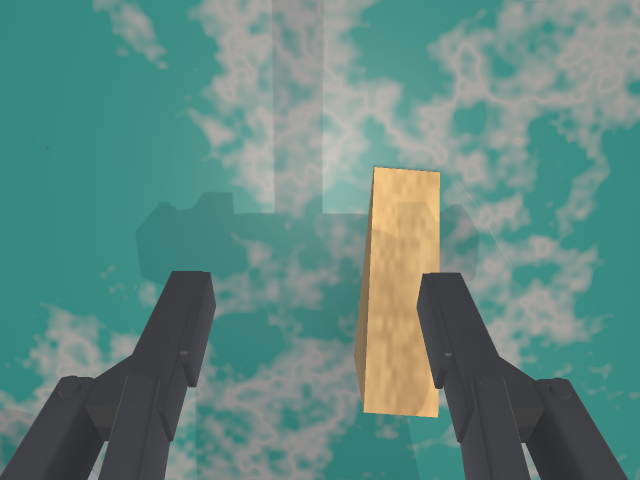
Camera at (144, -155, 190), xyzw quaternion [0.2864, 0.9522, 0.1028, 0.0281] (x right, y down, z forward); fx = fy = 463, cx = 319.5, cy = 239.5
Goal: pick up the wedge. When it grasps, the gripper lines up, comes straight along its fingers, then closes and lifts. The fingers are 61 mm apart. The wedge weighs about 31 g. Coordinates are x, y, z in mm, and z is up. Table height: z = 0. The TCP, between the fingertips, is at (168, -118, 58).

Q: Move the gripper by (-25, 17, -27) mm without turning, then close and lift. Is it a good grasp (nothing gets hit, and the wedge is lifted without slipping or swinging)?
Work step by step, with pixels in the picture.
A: Open fingertips: (315, 266) and (487, 267)
Their height above the table: 31 mm
Way in: clear.
Between the pads: nothing. They close 7 mm to the side of it.
Answer: No

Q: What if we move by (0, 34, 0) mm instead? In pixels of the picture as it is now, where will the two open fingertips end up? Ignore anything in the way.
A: (278, 375) and (474, 376)

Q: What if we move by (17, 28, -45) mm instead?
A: (246, 331) and (395, 332)
